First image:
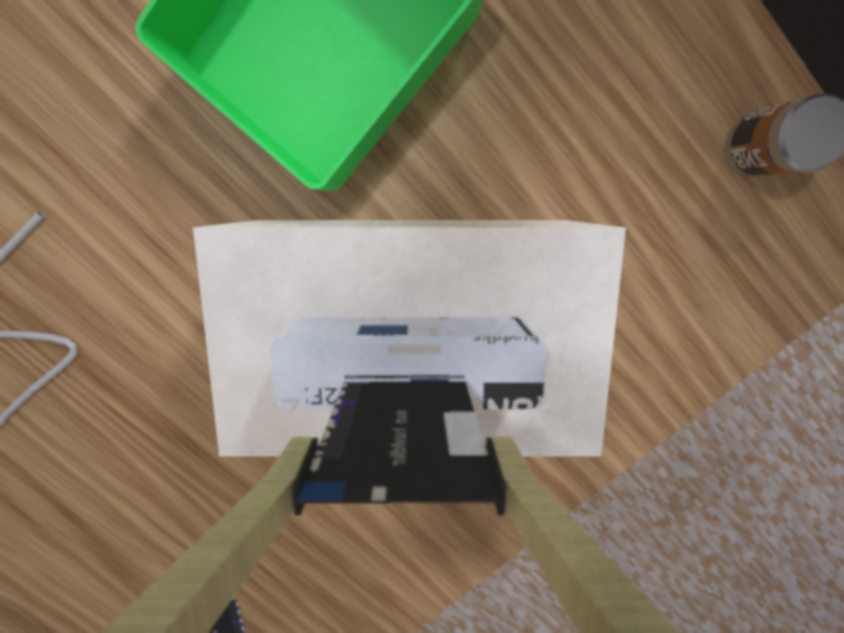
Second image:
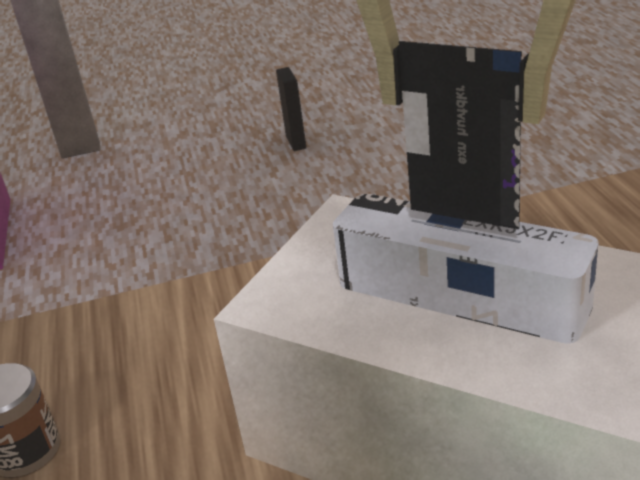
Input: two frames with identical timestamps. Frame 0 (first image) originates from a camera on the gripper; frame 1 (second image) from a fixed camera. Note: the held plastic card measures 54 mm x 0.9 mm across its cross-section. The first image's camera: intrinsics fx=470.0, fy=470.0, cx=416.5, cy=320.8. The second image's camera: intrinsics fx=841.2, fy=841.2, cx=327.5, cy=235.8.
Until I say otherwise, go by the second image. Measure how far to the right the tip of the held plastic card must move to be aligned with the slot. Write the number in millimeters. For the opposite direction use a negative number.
0.3

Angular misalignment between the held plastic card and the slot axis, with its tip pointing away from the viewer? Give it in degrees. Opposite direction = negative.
-0.1

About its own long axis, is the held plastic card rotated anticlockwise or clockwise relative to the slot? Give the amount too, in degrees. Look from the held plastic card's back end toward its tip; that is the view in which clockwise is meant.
0.0°

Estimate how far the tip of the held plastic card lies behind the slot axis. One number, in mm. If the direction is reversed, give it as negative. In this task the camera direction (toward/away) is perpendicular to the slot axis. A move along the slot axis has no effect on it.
-0.2
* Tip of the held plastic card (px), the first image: [404, 382]
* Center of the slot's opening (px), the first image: [404, 377]
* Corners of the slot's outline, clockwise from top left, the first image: [345, 375], [464, 375], [464, 379], [345, 379]
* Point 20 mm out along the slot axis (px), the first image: [403, 394]
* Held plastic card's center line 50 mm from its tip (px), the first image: [402, 436]
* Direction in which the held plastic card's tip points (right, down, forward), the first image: [-0.01, -0.25, 0.97]
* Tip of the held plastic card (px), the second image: [463, 219]
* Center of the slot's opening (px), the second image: [464, 230]
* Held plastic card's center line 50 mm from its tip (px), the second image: [460, 123]
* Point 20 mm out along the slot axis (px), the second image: [463, 195]
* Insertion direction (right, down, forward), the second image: [0.11, 0.83, 0.55]
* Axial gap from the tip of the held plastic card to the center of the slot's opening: 6.8 mm
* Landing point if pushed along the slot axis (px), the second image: [463, 231]
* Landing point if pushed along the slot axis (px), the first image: [405, 376]

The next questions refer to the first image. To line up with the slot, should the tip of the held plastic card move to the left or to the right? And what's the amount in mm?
Left, 0.2 mm

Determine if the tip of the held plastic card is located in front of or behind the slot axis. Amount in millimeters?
In front, 0.3 mm
